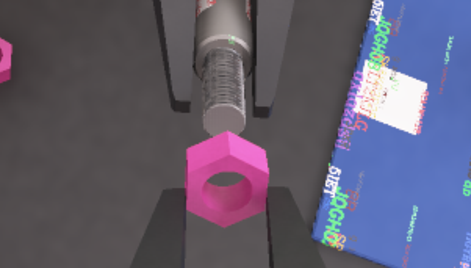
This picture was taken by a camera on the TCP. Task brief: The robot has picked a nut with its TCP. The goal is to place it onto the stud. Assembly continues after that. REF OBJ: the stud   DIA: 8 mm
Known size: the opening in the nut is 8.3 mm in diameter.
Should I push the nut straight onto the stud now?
No. Swing the nut's tail end 3° to the left, pivoting on its leading end. Then guide it straight on.
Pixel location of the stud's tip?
[224, 122]
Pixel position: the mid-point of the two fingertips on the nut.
[225, 195]
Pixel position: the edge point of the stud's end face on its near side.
[223, 104]
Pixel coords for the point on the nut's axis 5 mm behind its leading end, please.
[226, 185]
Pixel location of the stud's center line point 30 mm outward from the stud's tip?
[225, 234]
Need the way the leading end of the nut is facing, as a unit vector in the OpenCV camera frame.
[-0.08, -0.58, 0.81]
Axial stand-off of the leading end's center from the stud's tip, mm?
13.1 mm
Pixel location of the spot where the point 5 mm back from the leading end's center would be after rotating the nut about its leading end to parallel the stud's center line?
[224, 185]
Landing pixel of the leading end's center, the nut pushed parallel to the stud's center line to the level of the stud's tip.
[223, 122]
